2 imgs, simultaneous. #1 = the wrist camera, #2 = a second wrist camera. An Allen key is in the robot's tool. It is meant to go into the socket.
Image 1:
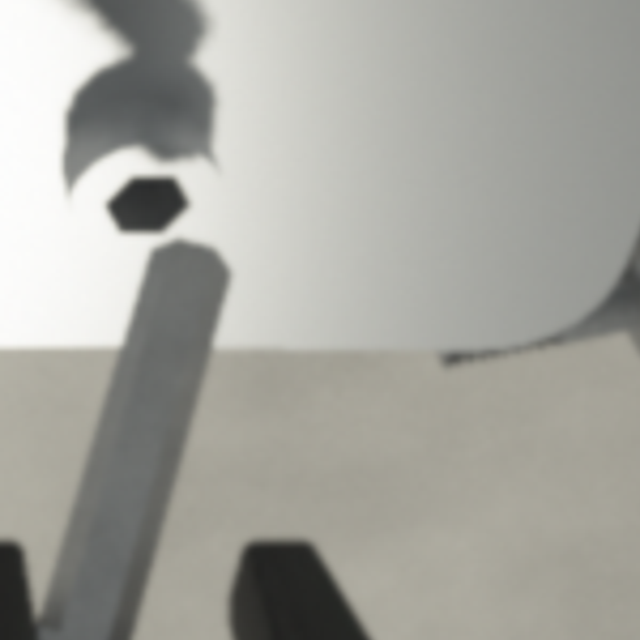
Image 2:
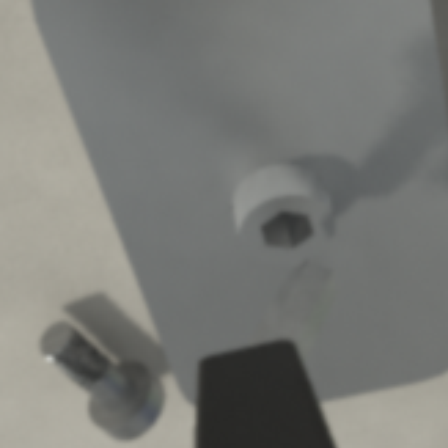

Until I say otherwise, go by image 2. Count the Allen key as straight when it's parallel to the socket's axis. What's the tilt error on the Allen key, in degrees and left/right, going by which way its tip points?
21° right
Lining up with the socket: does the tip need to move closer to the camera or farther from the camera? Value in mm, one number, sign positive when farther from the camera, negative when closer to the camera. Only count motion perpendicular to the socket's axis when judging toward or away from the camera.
-2
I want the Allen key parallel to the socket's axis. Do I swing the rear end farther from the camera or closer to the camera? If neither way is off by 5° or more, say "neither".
farther
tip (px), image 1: [192, 256]
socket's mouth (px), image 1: [147, 205]
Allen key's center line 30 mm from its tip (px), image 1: [96, 591]
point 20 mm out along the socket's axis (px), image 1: [190, 373]
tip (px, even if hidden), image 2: [313, 280]
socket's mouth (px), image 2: [287, 230]
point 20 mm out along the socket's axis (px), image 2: [314, 339]
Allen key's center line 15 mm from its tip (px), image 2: [283, 338]
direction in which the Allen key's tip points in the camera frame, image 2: [0.45, -0.38, 0.81]
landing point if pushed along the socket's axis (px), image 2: [302, 237]
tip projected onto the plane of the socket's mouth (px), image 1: [174, 189]
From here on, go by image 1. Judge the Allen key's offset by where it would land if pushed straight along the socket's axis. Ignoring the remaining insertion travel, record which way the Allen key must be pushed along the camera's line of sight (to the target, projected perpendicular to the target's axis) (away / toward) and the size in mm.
Away, 1 mm
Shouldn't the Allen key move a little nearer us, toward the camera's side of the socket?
No
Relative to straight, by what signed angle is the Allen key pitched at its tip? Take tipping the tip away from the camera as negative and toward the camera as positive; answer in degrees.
+14°
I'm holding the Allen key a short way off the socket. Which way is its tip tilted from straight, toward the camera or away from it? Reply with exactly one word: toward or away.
toward
